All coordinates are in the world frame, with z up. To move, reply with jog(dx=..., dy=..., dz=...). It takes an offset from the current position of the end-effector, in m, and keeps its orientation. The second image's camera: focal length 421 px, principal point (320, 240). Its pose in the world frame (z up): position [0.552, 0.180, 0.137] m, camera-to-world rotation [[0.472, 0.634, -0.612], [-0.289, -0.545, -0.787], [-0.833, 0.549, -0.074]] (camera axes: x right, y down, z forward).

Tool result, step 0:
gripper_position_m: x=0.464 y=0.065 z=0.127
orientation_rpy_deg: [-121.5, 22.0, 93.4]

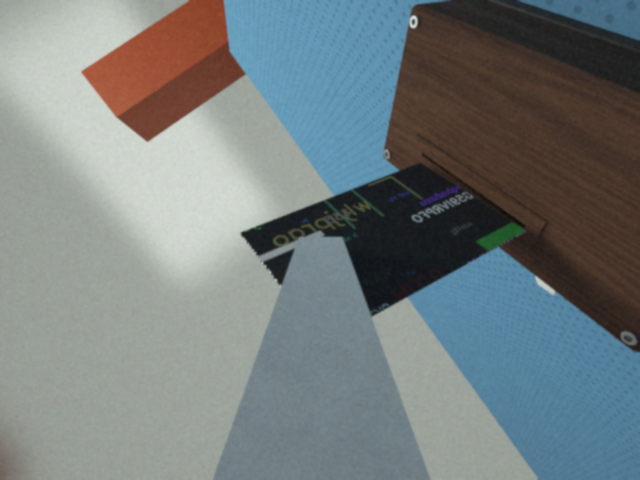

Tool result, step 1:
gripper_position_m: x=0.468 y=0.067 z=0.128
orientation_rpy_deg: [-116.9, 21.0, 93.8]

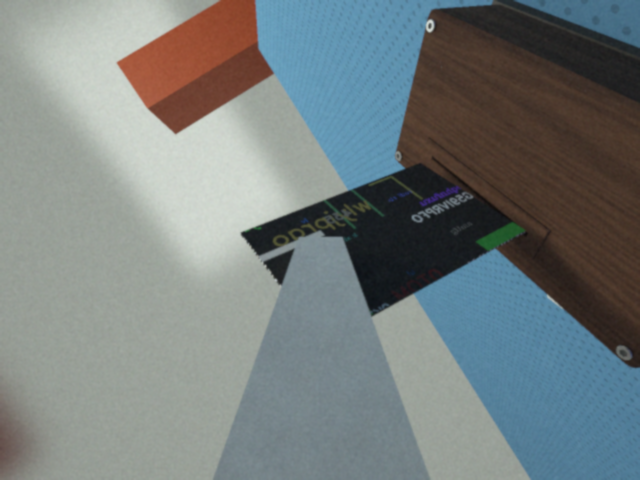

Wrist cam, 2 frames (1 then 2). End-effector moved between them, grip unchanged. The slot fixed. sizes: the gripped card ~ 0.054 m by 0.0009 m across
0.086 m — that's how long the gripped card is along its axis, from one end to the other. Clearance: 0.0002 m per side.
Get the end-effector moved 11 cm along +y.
jog(dx=0.000, dy=0.110, dz=0.000)

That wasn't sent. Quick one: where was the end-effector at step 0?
x=0.464 y=0.065 z=0.127
